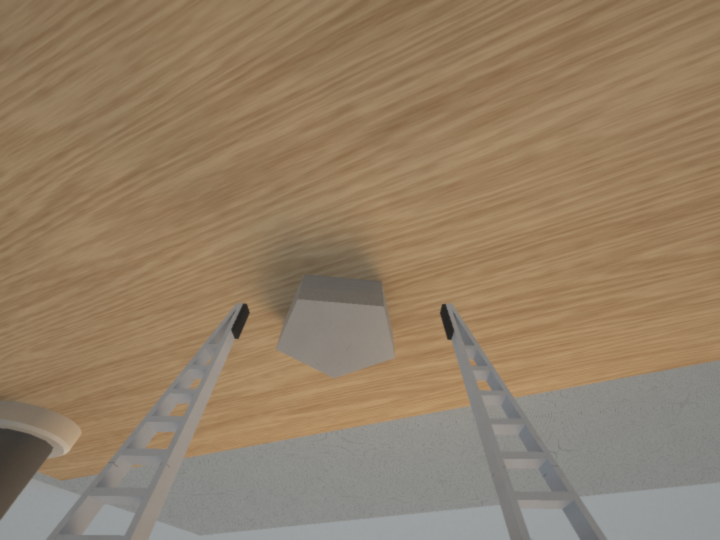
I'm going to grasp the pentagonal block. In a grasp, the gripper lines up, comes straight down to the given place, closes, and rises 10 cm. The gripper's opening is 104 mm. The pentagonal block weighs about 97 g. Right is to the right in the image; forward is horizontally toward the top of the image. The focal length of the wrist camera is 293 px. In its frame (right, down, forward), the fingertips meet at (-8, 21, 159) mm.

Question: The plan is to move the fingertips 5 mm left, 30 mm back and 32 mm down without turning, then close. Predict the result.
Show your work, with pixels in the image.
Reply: Open fingertips: (266, 306) and (416, 306)
Their height above the table: 5 mm
Way in: clear.
The fingers overlap it by 19 mm from their tips.
Width at the pads: 67 mm
Once gripped, the pads press on it about 20° from head-on.
Weight: about 97 g
Center of mass: (338, 327), 13 mm horizontally from the middle of where it's gripped
The pads can hold that.
Answer: It's held firmly, and lifts cleanly.

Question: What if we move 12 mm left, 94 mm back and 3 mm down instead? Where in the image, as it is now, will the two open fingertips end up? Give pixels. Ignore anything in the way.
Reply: (262, 394) and (402, 395)

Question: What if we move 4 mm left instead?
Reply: (241, 307) and (433, 308)

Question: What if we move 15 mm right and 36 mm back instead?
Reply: (286, 349) and (455, 350)

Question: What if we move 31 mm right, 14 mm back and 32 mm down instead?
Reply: (315, 288) and (474, 289)
